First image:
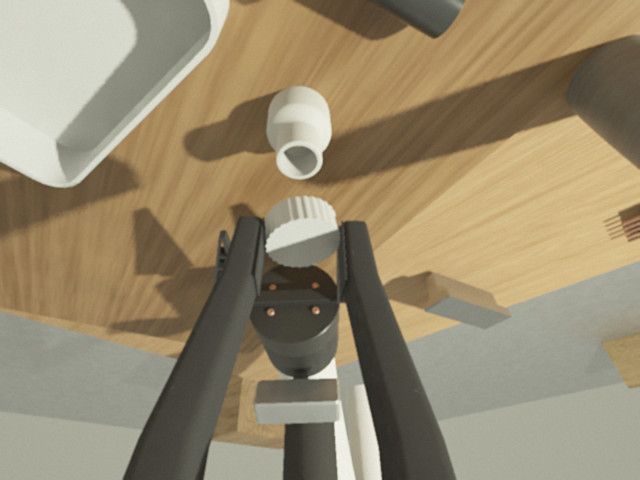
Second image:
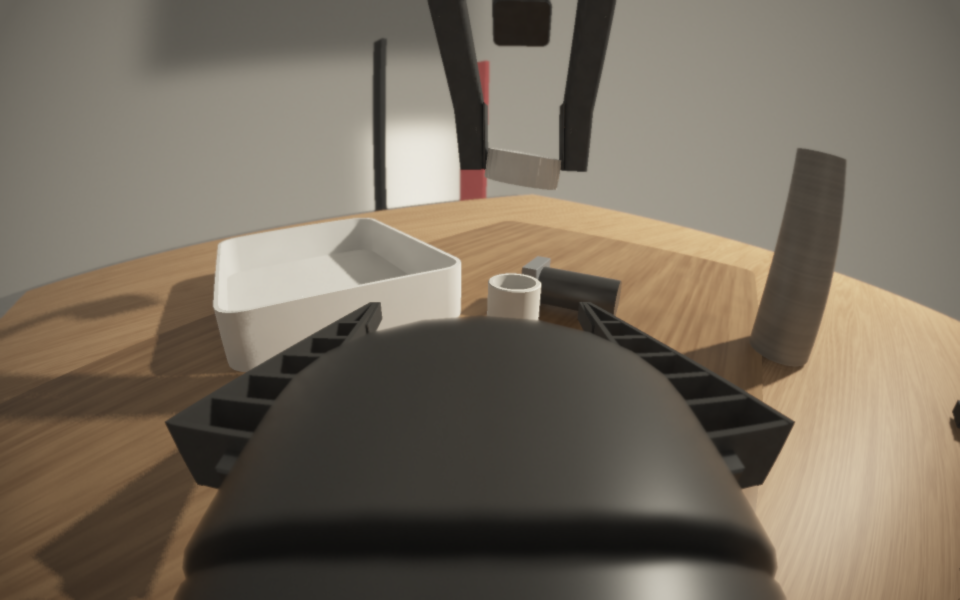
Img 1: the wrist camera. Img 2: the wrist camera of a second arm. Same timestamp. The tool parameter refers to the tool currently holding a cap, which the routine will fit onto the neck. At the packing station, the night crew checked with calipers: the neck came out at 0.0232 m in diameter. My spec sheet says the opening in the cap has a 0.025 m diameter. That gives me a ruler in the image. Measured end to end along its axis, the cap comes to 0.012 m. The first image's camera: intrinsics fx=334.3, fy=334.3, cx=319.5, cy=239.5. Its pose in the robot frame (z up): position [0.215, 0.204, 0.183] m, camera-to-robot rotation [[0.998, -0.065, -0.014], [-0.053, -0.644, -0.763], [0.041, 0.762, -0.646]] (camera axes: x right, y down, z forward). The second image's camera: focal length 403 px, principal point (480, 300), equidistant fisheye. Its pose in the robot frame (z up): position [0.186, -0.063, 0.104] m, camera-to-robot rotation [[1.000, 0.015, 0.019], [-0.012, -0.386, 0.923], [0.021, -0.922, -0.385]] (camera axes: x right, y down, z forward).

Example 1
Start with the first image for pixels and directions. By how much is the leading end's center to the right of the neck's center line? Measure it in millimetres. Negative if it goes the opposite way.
+0.5
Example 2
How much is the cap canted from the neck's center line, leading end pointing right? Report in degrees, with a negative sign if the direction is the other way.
-7
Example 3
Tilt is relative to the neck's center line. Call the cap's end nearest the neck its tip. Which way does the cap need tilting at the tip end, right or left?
Right
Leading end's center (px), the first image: (300, 222)
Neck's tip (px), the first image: (299, 161)
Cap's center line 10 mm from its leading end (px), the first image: (303, 240)
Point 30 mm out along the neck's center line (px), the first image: (299, 202)
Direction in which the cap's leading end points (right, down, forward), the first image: [-0.16, -0.76, 0.63]
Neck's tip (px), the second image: (514, 281)
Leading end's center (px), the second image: (520, 182)
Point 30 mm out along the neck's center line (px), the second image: (518, 213)
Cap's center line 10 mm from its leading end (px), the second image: (524, 158)
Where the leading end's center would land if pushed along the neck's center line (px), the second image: (515, 281)
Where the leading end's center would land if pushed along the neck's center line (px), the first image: (300, 160)
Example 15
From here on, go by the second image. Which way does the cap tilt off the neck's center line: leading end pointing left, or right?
Left
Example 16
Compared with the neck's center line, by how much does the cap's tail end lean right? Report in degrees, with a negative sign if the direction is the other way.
+7
